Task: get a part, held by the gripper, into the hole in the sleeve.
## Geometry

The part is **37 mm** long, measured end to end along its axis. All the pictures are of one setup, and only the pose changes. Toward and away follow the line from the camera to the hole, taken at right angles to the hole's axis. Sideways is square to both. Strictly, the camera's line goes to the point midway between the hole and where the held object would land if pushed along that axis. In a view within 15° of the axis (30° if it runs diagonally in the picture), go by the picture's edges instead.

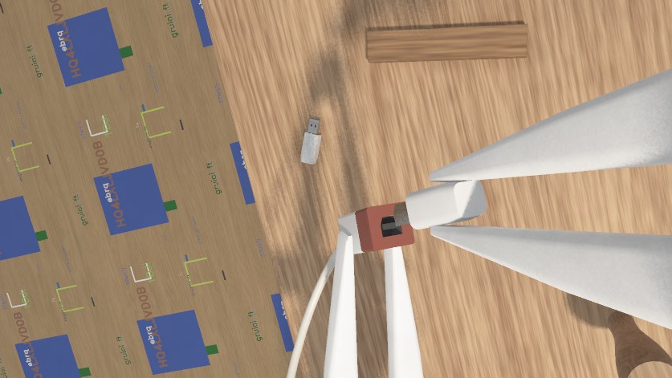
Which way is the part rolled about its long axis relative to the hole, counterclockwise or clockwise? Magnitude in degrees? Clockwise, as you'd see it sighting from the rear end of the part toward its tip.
counterclockwise, 1°
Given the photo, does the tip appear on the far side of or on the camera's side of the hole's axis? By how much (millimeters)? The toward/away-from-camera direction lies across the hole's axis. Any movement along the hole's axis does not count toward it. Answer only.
camera's side, 5 mm
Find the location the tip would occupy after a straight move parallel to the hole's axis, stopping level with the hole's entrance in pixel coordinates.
(377, 221)
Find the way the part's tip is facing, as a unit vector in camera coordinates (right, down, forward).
[-0.53, 0.12, 0.84]

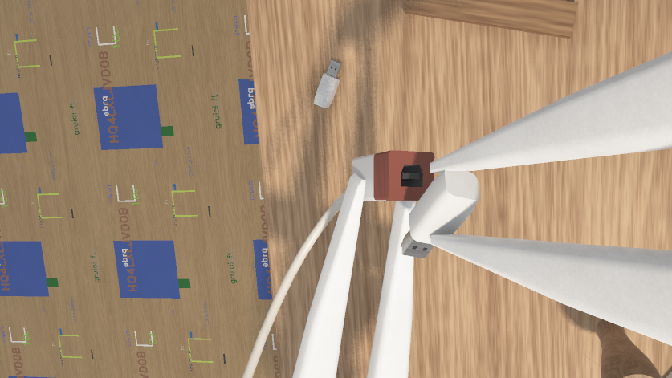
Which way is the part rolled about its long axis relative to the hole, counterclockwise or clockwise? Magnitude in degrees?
clockwise, 12°
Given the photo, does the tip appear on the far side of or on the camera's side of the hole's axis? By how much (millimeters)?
camera's side, 1 mm
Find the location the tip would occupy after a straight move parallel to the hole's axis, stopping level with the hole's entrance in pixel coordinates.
(407, 247)
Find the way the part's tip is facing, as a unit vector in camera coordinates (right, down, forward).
[-0.39, 0.54, 0.75]

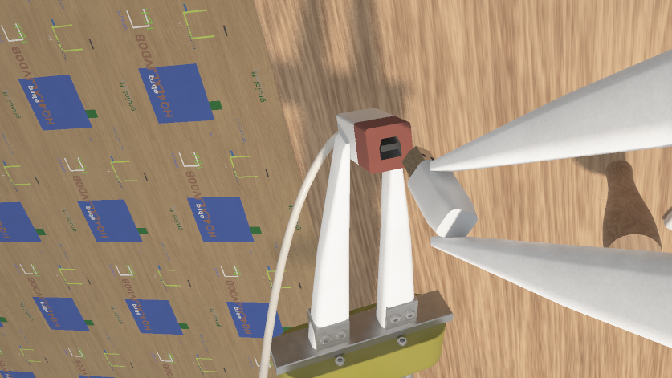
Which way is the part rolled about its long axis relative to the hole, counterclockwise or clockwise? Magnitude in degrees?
clockwise, 31°
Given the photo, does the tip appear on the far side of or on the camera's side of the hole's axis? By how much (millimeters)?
far side, 2 mm
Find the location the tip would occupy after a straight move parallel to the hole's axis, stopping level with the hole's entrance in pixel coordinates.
(396, 146)
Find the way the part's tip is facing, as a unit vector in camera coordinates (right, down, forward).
[-0.31, -0.61, 0.73]

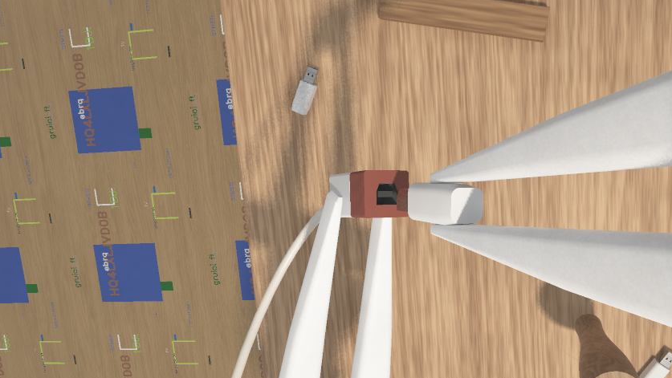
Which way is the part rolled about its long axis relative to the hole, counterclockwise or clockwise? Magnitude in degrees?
0°
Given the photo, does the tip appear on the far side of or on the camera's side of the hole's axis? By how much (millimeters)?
far side, 3 mm
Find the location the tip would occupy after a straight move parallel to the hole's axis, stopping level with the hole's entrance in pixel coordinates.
(395, 199)
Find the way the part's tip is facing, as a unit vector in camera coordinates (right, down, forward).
[-0.47, -0.08, 0.88]

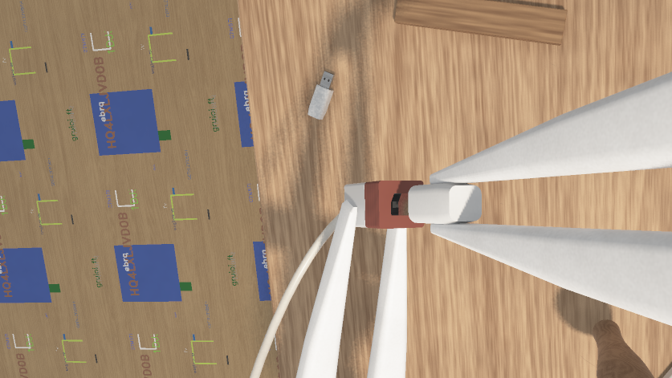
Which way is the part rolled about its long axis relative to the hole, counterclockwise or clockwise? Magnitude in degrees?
0°
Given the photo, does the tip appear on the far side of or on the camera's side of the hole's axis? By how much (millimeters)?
0 mm
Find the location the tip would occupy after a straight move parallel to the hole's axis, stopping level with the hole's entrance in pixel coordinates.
(401, 204)
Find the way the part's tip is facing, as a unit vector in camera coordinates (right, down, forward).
[-0.44, -0.01, 0.90]

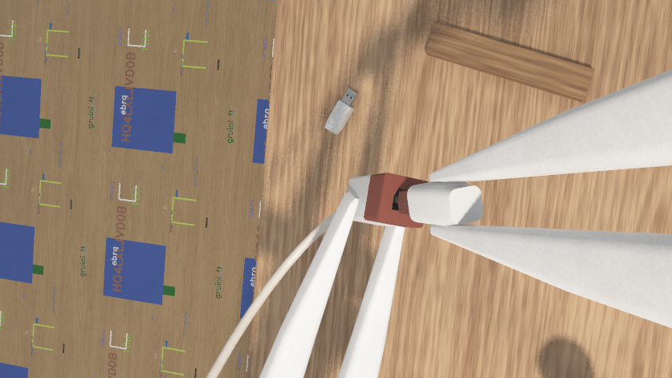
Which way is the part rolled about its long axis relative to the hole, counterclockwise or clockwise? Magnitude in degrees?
counterclockwise, 20°
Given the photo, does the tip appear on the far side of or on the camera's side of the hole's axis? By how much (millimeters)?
0 mm
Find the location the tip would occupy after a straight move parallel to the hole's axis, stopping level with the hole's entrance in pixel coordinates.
(404, 200)
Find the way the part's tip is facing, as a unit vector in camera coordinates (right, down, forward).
[-0.45, -0.06, 0.89]

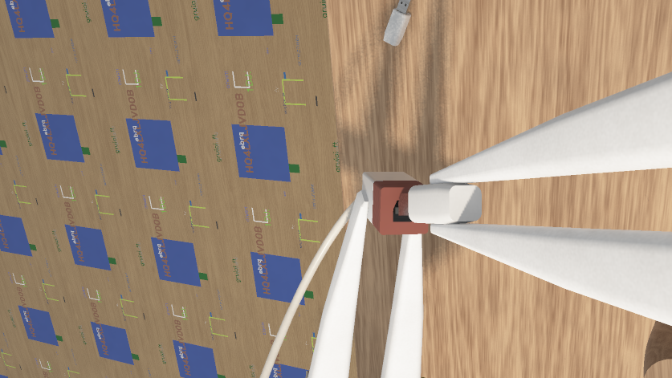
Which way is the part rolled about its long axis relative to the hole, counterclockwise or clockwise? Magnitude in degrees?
clockwise, 1°
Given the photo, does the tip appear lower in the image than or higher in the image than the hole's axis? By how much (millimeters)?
higher, 3 mm
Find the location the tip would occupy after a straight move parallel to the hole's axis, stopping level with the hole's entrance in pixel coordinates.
(407, 203)
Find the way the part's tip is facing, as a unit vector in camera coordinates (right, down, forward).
[-0.44, -0.01, 0.90]

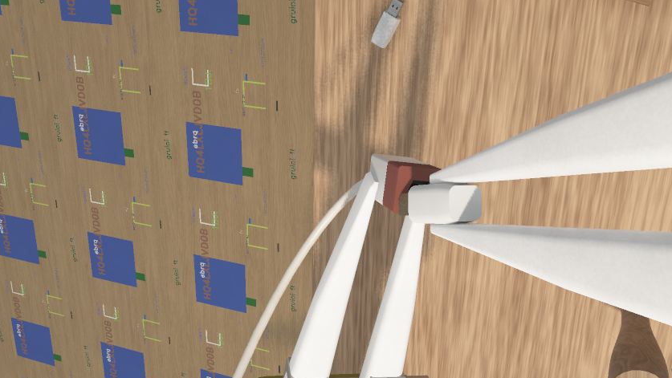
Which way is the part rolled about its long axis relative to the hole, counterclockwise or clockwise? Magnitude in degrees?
counterclockwise, 4°
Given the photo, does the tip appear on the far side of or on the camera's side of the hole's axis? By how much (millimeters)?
camera's side, 2 mm
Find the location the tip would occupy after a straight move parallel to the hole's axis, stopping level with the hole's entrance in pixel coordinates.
(407, 203)
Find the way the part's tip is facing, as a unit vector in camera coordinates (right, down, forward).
[-0.44, -0.01, 0.90]
